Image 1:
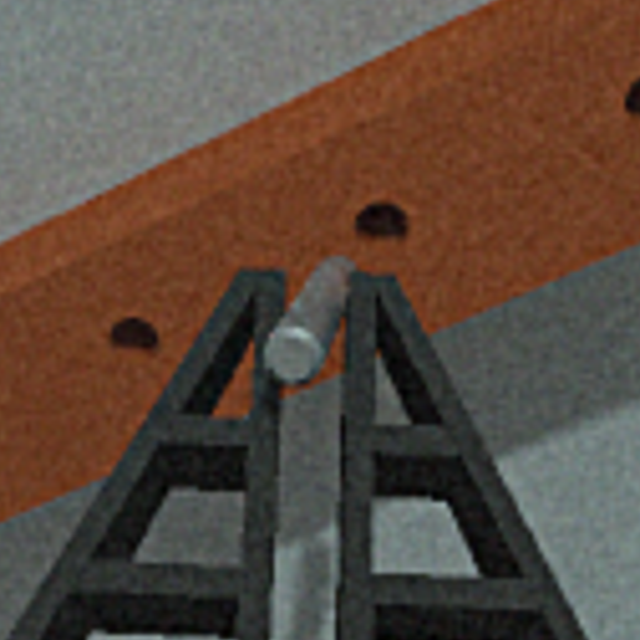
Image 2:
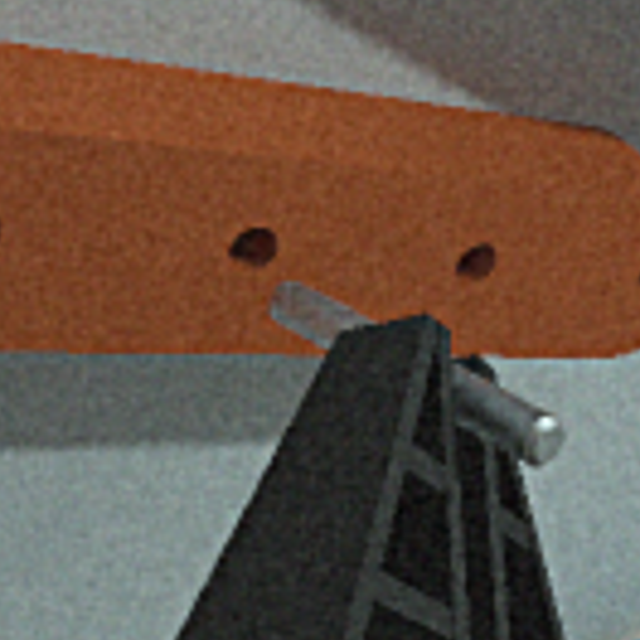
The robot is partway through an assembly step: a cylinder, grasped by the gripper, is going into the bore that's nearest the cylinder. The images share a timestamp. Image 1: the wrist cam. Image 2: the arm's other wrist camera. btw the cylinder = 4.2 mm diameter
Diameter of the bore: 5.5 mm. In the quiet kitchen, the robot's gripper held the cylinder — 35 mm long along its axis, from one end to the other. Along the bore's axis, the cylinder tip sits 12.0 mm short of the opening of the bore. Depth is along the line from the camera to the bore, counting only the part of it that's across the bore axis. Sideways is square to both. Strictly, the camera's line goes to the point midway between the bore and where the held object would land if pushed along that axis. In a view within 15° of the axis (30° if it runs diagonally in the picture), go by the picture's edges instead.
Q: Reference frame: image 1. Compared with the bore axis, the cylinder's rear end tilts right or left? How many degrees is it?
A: left, 4°

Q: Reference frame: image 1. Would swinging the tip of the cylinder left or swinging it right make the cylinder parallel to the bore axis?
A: left

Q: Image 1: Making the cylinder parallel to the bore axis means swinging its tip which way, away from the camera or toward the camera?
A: toward

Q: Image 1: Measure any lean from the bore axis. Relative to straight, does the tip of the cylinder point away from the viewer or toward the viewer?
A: away
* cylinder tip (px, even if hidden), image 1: x=337, y=276
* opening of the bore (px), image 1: x=381, y=227
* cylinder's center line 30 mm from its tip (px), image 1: x=299, y=345
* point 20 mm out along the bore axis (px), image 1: x=376, y=323
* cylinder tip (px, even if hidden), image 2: x=283, y=299
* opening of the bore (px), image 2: x=253, y=250
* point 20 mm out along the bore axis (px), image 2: x=343, y=370
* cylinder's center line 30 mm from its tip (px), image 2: x=507, y=421
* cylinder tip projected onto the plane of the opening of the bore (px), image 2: x=232, y=230
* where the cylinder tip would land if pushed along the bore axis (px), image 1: x=343, y=222

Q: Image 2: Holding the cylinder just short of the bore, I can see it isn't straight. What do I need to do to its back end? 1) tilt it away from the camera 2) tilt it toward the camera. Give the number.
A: 1

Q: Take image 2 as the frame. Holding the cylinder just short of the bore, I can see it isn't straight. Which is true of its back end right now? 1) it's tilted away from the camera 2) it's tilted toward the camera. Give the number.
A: 2
